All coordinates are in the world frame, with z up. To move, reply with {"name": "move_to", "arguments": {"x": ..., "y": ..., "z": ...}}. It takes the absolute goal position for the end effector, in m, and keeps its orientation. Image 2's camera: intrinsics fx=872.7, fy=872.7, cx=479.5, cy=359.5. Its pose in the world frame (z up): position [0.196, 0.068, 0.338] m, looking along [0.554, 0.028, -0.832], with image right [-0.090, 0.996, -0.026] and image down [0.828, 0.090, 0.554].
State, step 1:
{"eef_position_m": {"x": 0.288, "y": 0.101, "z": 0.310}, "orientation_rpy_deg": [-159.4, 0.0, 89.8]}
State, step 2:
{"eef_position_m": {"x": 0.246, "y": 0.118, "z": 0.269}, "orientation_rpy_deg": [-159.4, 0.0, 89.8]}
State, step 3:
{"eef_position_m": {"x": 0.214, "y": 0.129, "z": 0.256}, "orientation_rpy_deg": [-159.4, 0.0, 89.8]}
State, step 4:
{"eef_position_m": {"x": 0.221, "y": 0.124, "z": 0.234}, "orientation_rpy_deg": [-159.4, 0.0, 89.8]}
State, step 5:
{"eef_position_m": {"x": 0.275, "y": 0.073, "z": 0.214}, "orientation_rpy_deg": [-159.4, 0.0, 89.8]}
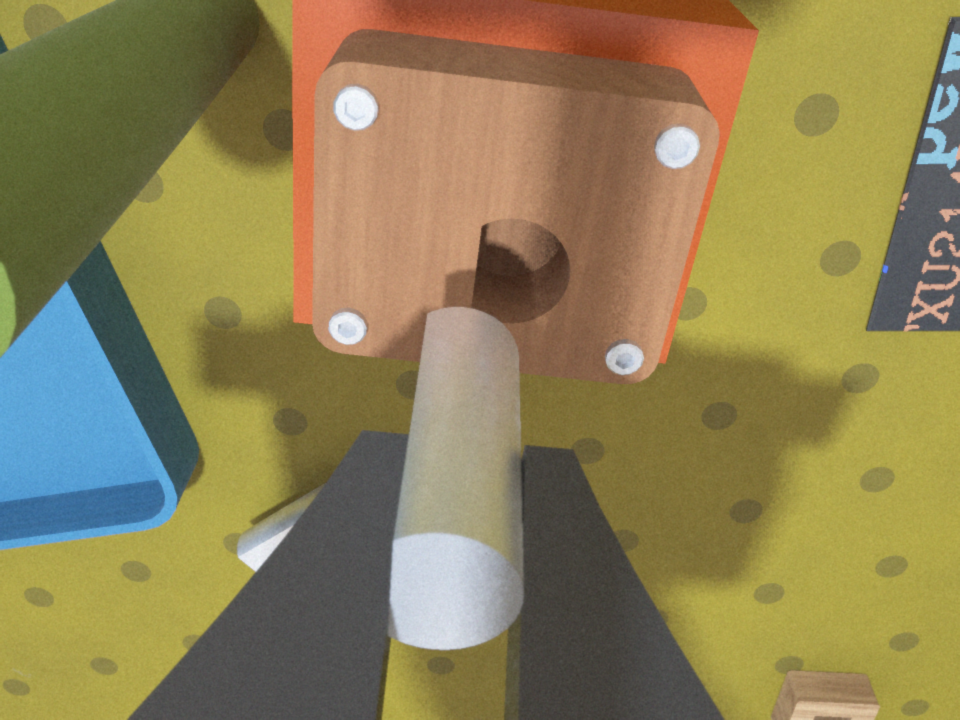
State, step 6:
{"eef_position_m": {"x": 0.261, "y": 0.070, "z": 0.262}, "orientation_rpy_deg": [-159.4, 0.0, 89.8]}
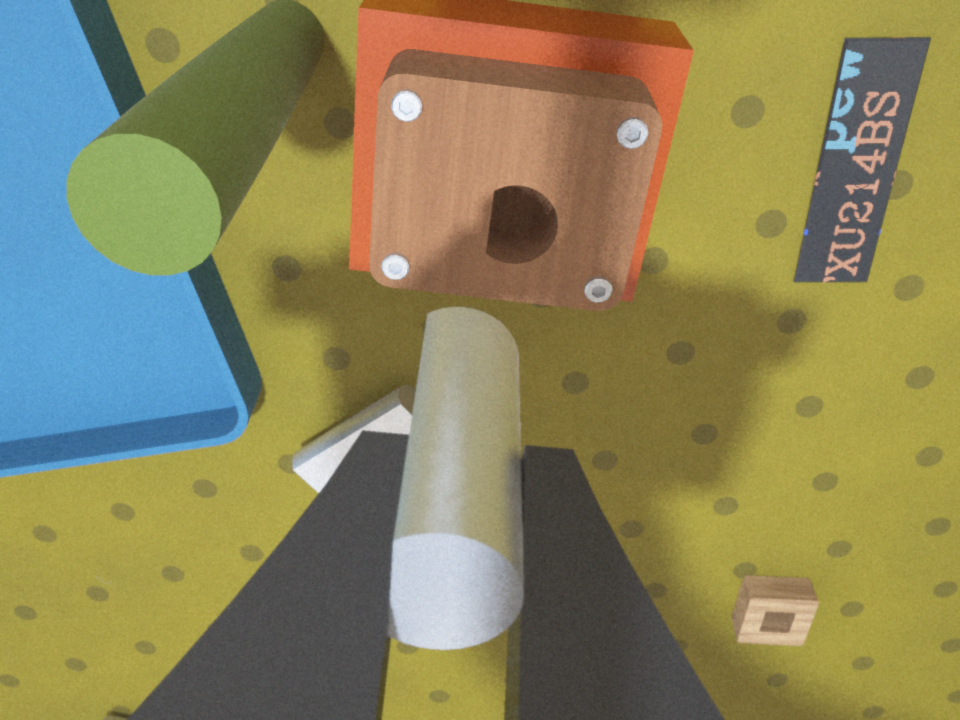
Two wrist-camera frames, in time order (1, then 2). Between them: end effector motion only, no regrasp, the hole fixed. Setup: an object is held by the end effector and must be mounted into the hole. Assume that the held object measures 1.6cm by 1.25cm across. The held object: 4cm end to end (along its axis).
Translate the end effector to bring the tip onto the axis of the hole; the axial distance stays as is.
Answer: {"name": "move_to", "arguments": {"x": 0.271, "y": 0.079, "z": 0.262}}

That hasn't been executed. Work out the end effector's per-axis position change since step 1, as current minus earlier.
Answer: {"x": -0.027, "y": -0.031, "z": -0.048}
